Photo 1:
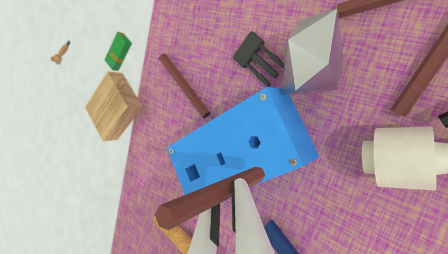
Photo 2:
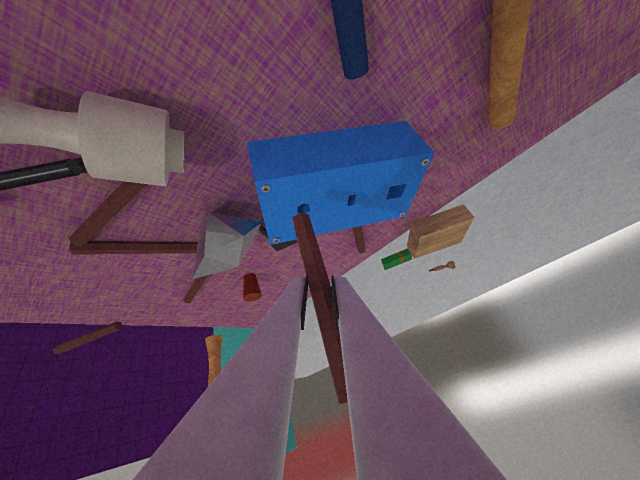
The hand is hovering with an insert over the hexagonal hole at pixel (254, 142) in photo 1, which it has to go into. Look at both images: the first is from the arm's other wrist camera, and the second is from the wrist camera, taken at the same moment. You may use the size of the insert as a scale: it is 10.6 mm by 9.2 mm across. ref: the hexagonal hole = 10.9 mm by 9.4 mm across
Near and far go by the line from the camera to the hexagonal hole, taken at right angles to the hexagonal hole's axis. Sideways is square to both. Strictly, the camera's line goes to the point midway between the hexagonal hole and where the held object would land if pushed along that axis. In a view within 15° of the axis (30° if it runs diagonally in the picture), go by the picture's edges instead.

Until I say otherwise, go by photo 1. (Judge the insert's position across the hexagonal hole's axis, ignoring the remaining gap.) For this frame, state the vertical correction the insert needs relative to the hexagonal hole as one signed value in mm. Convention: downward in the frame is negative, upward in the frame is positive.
+22.1 mm

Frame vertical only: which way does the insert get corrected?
Toward the top

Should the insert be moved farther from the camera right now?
Yes

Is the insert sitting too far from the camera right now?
No

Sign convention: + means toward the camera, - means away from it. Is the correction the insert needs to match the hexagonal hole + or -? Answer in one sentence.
The correction is -.
